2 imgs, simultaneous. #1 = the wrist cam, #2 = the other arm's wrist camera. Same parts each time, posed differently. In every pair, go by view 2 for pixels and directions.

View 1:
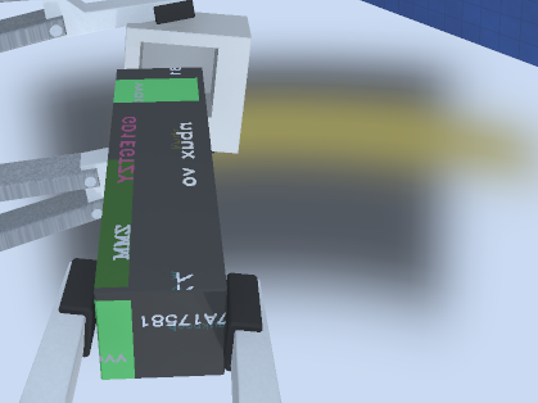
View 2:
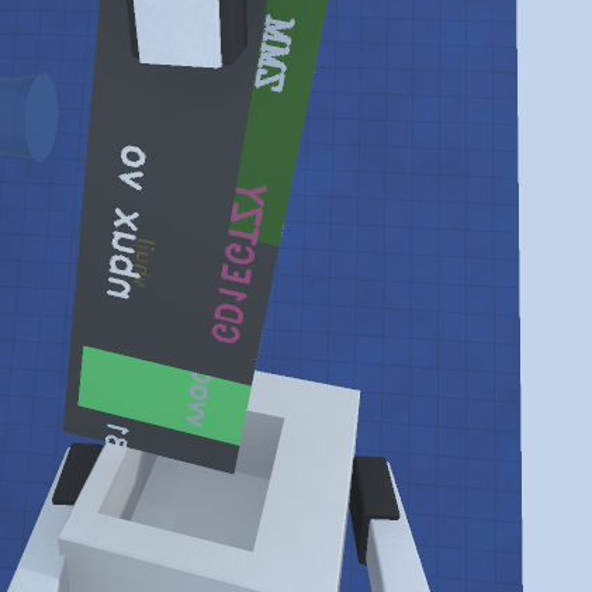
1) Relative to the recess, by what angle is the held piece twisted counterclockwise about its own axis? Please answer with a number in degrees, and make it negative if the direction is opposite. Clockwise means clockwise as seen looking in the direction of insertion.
5
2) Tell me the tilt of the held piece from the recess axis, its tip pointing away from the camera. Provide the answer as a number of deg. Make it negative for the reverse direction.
-1
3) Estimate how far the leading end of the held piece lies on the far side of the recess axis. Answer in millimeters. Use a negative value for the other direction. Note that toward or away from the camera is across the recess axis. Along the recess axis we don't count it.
-4

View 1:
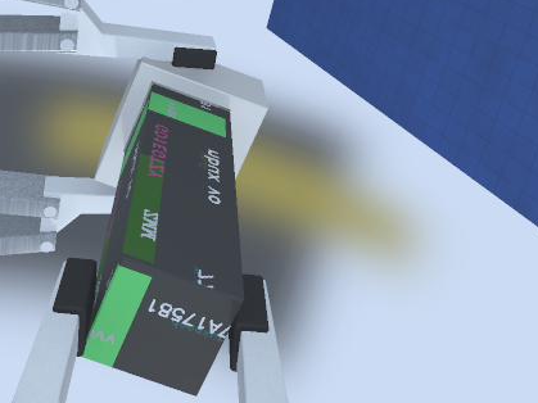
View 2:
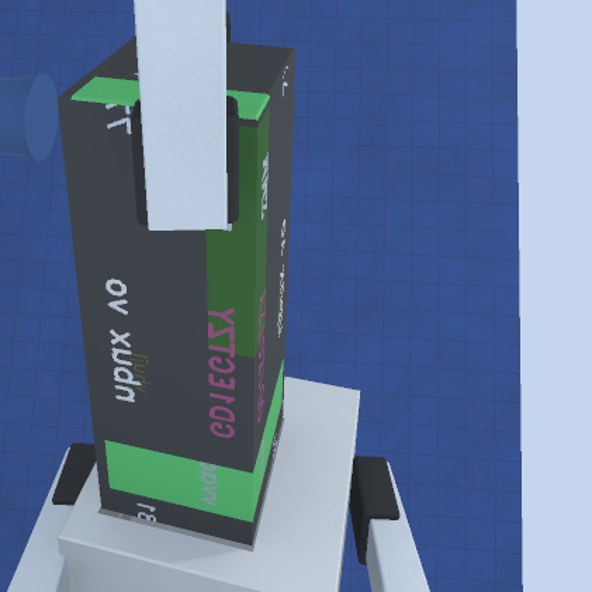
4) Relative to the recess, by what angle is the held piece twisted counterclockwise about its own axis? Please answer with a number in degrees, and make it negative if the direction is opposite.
0
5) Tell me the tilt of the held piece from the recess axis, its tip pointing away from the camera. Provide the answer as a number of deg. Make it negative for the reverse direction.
1
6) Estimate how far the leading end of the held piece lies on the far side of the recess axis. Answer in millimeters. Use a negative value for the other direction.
0

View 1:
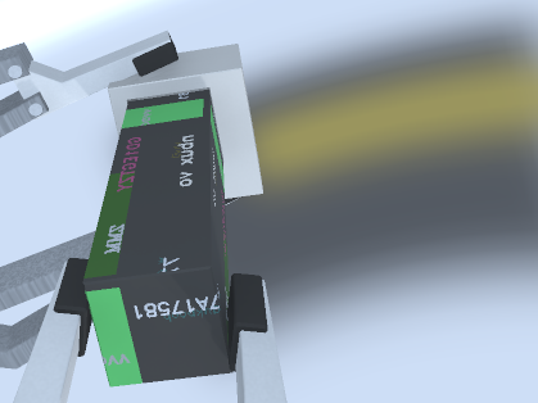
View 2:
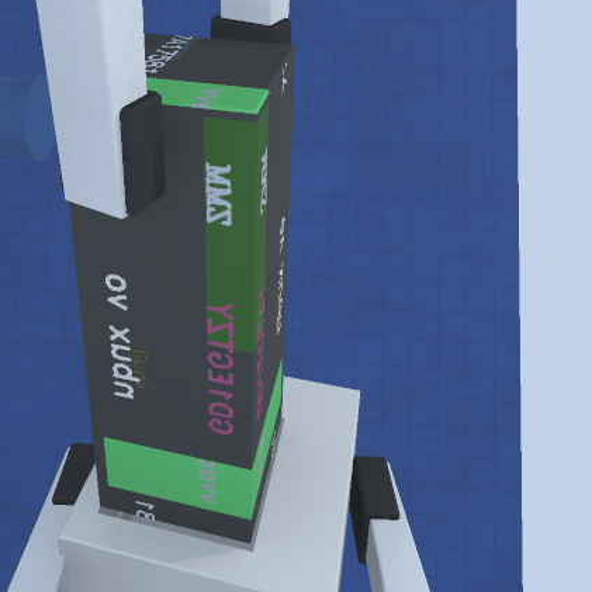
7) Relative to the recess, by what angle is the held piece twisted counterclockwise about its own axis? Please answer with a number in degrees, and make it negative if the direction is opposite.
0
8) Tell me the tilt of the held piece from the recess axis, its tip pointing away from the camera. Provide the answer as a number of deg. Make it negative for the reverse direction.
0
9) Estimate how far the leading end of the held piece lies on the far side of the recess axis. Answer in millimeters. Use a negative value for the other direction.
0

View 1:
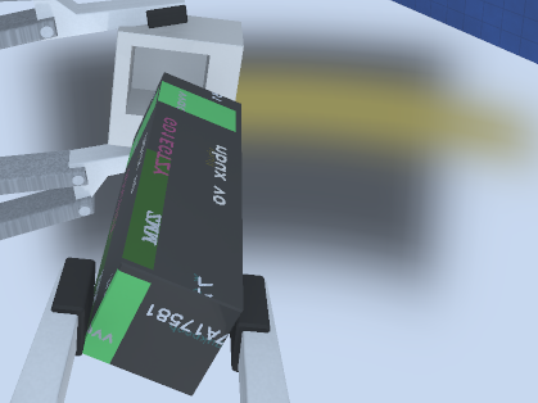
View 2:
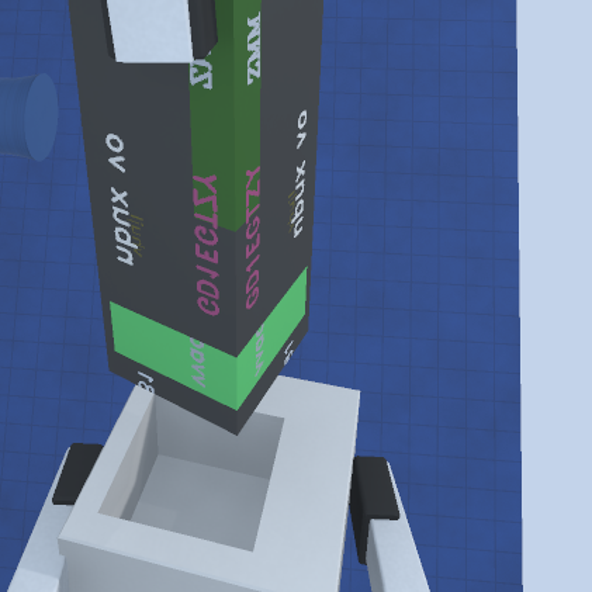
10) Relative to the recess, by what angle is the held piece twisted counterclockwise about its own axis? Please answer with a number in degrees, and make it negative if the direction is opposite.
-16
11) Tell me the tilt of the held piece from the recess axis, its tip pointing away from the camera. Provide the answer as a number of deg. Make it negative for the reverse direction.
2
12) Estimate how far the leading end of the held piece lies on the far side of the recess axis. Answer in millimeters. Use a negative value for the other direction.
8

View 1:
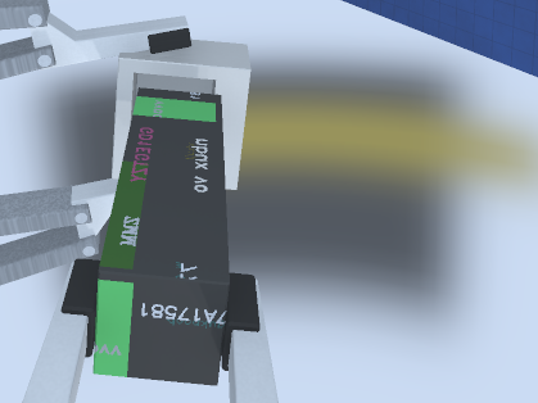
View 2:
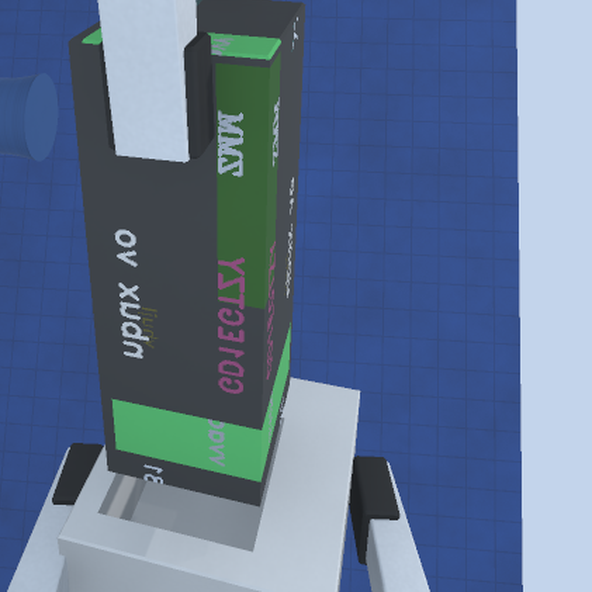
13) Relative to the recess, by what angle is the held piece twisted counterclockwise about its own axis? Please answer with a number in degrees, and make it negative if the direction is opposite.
0
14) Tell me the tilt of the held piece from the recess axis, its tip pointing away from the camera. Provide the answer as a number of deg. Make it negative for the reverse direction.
0
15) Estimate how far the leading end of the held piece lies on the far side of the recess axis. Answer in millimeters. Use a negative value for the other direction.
2

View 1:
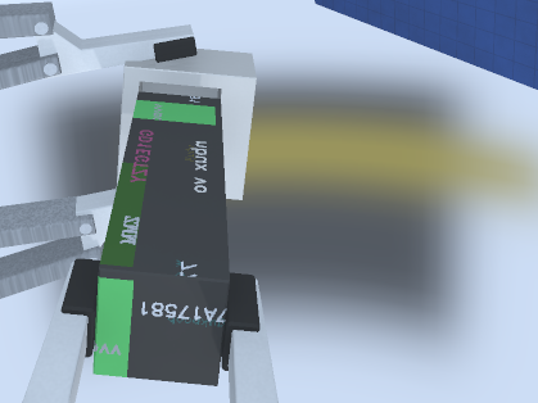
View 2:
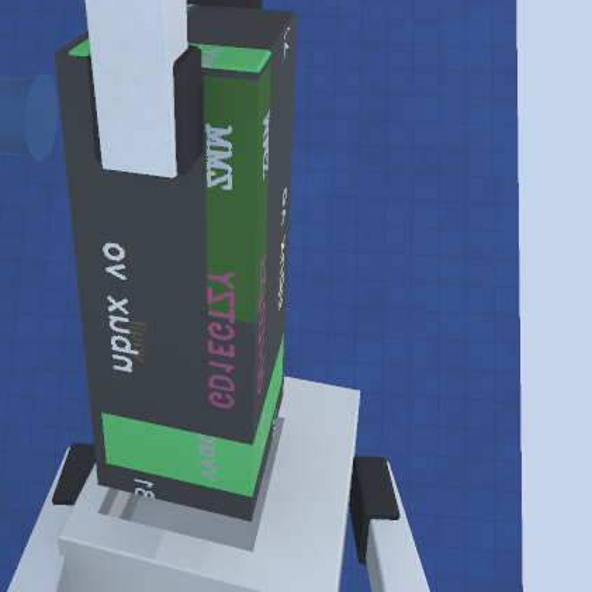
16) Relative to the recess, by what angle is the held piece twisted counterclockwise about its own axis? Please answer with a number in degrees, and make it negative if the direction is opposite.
0
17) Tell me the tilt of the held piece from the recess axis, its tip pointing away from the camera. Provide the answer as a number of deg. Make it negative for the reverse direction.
0
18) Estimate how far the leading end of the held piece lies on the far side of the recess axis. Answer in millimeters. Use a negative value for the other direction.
0
